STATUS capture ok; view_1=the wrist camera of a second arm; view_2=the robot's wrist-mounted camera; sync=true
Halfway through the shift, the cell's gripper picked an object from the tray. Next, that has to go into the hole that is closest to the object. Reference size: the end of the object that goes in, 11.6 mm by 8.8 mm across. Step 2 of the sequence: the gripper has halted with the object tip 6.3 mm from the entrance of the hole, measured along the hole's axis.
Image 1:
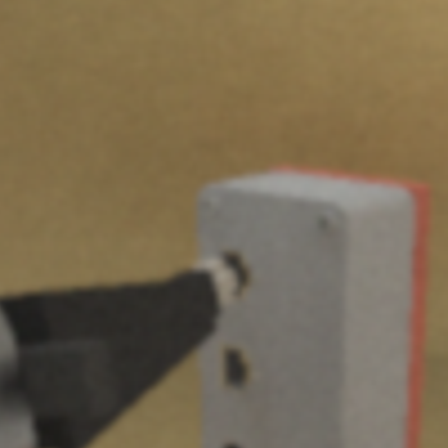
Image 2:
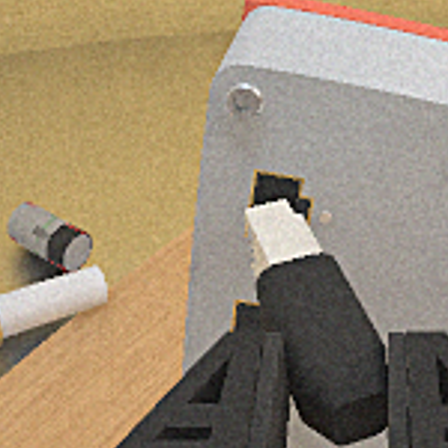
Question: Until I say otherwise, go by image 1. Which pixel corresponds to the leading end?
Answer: [216, 281]

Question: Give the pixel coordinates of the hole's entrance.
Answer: [232, 274]

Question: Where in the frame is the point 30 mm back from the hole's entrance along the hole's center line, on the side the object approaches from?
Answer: [154, 296]

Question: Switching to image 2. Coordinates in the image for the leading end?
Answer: [267, 232]

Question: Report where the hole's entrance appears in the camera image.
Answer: [273, 207]

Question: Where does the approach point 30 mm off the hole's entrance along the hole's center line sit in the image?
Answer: [248, 328]

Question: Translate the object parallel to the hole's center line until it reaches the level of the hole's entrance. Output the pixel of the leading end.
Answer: [272, 211]

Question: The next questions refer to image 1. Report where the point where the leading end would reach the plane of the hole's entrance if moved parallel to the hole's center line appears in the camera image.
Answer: [232, 276]

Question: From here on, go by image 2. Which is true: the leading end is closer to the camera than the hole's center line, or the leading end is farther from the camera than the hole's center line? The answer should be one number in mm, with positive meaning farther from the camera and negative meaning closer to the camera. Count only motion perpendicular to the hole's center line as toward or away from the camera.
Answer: +0.8

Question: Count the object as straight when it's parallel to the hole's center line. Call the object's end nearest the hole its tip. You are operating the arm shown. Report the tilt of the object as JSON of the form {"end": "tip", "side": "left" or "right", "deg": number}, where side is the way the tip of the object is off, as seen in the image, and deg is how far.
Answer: {"end": "tip", "side": "left", "deg": 23}

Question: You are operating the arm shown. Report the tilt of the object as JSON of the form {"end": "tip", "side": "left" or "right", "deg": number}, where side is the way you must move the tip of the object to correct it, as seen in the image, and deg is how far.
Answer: {"end": "tip", "side": "right", "deg": 23}

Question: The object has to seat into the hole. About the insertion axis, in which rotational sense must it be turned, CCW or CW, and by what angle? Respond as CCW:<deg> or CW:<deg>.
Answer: CW:13

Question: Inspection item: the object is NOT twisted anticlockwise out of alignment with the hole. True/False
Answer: False
